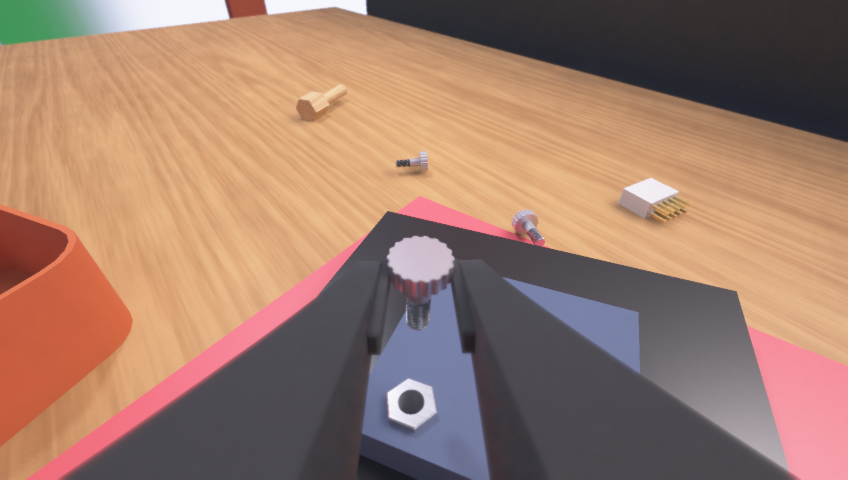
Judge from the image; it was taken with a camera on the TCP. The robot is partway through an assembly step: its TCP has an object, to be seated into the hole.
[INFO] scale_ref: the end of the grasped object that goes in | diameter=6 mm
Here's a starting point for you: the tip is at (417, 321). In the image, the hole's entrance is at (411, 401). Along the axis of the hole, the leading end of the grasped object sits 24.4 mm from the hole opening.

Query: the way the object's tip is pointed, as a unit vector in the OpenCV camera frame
[-0.04, 0.76, 0.65]

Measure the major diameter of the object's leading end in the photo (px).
23

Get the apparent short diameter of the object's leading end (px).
19

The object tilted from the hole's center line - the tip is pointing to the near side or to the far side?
Far side

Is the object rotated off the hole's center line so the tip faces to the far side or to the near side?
Far side

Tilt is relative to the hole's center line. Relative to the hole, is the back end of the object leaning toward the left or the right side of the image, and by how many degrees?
Toward the right side, 2 degrees

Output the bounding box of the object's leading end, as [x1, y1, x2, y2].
[406, 312, 429, 330]

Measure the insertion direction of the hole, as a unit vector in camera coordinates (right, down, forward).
[0.00, 0.78, 0.62]

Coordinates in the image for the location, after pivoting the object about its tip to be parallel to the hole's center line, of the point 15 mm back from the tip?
(416, 277)

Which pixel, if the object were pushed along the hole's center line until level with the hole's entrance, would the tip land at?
(418, 376)

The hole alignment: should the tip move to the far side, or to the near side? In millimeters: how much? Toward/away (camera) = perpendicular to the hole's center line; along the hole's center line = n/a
8 mm to the near side

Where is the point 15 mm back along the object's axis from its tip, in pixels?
(419, 279)

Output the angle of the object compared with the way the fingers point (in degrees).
70
